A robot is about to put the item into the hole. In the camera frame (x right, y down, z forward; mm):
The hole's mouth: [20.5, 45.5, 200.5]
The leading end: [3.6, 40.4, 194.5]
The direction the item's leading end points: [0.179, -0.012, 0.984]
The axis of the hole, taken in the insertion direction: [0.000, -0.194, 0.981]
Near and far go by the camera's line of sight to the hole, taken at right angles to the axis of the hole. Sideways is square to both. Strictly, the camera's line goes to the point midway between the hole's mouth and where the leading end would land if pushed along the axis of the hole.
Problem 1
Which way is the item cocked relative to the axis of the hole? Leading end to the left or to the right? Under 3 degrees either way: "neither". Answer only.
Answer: Right
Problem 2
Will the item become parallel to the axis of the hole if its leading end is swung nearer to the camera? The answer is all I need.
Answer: Yes
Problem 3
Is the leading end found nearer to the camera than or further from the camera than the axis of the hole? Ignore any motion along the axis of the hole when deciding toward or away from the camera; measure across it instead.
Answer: Nearer
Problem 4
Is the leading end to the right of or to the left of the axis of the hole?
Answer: Left
